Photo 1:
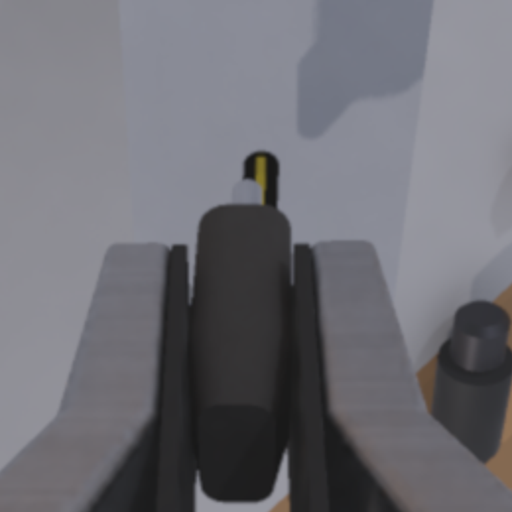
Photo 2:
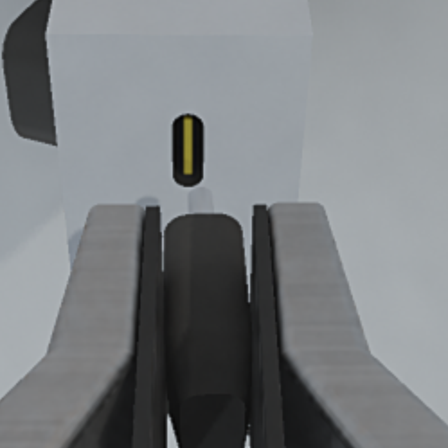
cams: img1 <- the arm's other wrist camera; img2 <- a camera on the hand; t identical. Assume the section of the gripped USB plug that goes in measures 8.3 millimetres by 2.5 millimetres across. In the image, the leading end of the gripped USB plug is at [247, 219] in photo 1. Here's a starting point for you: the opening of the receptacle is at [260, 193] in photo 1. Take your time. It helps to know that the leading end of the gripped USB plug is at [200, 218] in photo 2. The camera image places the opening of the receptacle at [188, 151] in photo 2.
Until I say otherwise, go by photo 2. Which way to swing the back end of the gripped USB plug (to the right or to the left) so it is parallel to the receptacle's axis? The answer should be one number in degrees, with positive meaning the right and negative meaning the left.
-2

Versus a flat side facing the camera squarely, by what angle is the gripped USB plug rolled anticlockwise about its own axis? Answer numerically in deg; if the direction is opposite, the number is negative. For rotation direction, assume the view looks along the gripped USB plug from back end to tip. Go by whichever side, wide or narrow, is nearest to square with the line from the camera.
-2
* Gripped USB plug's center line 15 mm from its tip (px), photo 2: [206, 325]
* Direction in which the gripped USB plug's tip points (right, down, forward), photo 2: [-0.02, -0.72, 0.69]
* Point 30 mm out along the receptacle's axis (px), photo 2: [185, 362]
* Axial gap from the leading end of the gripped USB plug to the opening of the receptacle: 7.6 mm

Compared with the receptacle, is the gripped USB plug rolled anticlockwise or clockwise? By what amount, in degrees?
1° anticlockwise
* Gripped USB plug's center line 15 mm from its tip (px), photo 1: [242, 336]
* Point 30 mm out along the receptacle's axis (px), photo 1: [267, 434]

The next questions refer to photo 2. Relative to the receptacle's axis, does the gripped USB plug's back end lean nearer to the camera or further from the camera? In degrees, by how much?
1° further

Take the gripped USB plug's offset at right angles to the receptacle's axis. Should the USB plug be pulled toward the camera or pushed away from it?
pulled

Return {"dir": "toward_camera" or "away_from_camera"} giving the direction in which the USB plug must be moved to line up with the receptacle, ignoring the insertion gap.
{"dir": "toward_camera"}
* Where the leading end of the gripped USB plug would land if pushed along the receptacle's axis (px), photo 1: [246, 167]
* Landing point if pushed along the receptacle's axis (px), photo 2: [200, 173]

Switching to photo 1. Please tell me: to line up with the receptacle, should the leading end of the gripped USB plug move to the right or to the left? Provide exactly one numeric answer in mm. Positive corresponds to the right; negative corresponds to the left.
1.2

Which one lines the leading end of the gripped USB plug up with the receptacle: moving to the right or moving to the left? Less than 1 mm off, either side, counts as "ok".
Right
